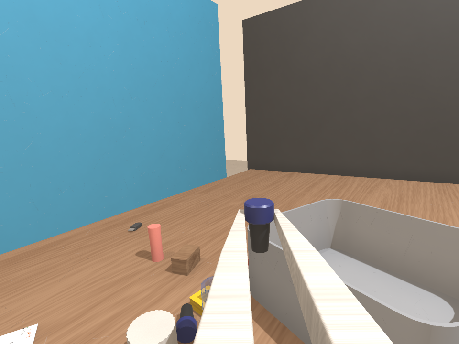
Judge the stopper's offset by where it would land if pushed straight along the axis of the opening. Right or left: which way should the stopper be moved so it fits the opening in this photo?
left

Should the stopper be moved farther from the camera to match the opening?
No

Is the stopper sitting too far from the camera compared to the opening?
Yes

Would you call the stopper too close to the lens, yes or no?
No
